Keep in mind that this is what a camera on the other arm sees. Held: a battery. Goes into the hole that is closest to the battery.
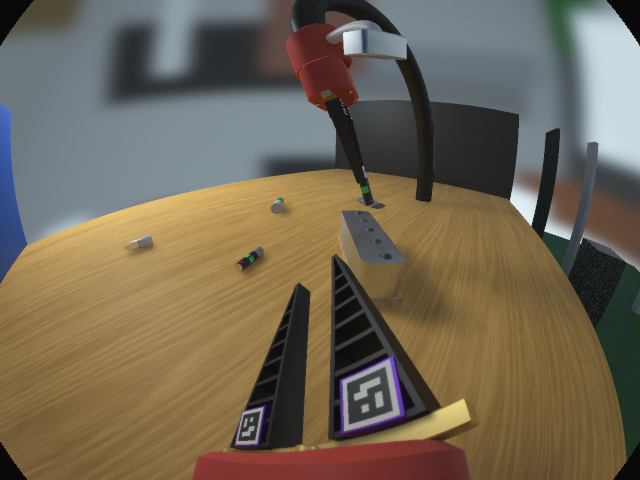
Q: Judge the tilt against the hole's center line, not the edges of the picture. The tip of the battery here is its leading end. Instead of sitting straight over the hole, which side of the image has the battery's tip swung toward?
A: Right
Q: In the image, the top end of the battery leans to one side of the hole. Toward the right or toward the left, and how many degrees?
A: Toward the left, 19.5°
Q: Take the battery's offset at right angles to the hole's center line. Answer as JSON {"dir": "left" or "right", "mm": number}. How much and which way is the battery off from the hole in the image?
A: {"dir": "right", "mm": 6}
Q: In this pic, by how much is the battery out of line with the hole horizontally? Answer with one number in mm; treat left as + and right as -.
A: -6 mm
